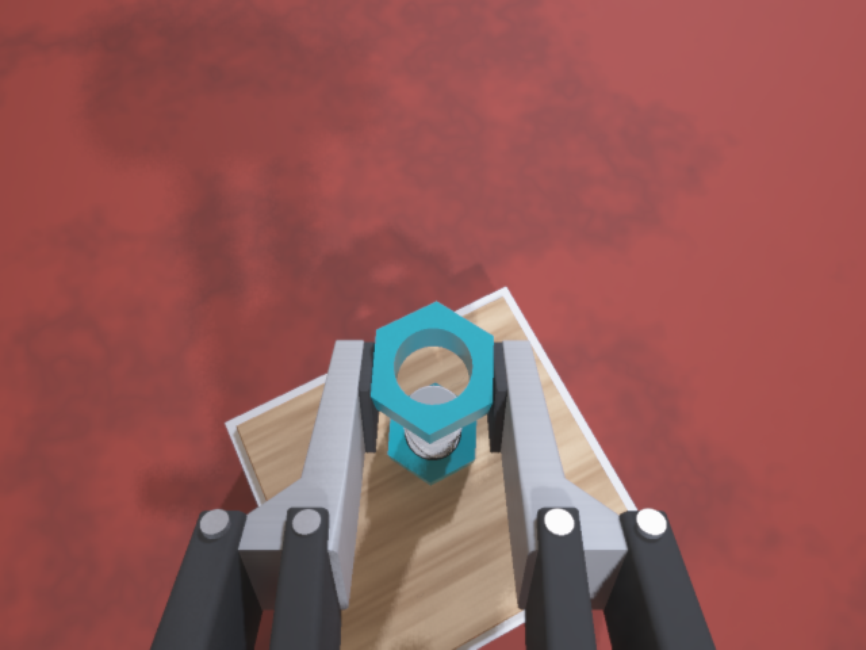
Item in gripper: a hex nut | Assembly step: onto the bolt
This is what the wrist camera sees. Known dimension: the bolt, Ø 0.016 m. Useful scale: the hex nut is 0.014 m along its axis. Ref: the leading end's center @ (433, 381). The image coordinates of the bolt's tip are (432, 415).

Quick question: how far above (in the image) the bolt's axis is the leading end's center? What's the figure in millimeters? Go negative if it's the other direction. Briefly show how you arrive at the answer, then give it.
Leading end at (433, 381), bolt at (432, 415)
Gap along the axis ≈ 12.9 mm
Pushed straight on, it lands at (433, 392)
Its miss has a component of 22.7 px up in the image
Scale that way ≈ 3.91 px/mm
Offset = 22.7 / 3.91 = 5.8 mm
Final answer: +5.8
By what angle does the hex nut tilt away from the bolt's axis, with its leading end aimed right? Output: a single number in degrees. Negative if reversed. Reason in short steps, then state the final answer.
Leading end at (433, 381)
10 mm back along its center line: (433, 369)
If it were straight, that would be at (433, 370)
The difference has a component of 0.1 px left
At about 4.55 px/mm, that's 0.1 / 4.55 = 0.0 mm
Its top leans asin(0.0 / 10) = 0° that way
Final answer: 0
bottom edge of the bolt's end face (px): (432, 444)
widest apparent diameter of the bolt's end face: 57 px
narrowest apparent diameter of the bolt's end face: 57 px
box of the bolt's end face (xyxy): [404, 386, 461, 443]
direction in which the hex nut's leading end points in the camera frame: [0.00, 0.33, 0.94]
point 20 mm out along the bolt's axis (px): (432, 399)
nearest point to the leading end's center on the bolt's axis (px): (432, 405)
